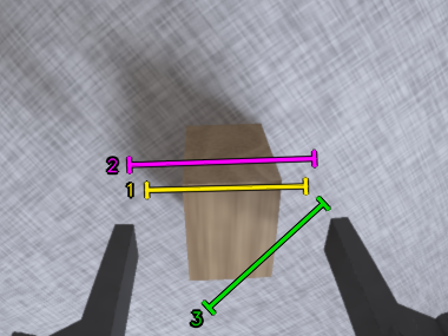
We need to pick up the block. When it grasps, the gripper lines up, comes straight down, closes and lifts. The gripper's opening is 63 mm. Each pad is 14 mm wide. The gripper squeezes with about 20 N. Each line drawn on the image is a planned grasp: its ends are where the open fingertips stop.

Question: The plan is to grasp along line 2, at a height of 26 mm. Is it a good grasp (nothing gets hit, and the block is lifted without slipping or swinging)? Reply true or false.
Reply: true
